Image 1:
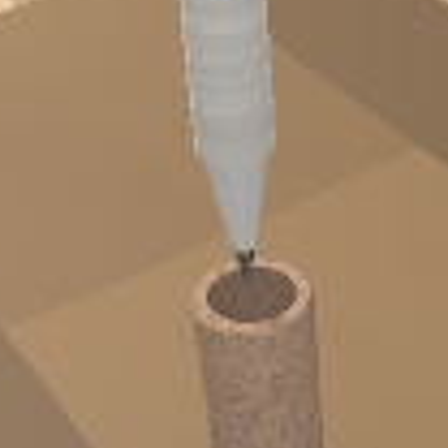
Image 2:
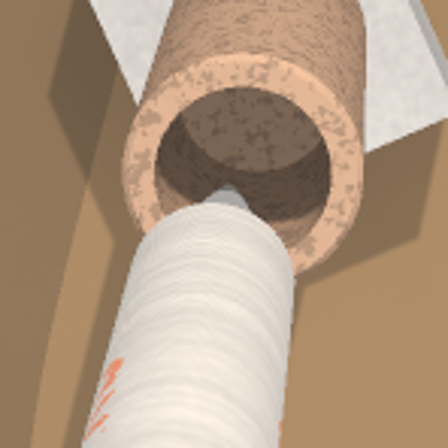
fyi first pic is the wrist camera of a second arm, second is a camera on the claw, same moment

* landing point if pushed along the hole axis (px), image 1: [248, 297]
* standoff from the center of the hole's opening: 3.1 mm
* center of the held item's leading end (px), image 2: [229, 191]
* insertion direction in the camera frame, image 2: [0.01, -0.07, 1.00]
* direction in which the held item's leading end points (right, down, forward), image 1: [0.03, 0.81, 0.58]
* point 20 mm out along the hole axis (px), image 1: [237, 150]
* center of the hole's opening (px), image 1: [251, 293]
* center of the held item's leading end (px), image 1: [246, 276]
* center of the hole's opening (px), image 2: [242, 174]
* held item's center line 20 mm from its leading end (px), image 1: [233, 130]

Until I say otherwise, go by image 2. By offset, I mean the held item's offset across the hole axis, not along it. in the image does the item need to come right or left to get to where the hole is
right

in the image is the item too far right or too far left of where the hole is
too far left
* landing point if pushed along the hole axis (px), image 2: [231, 177]
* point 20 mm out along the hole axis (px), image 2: [226, 269]
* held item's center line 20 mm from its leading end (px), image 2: [210, 293]
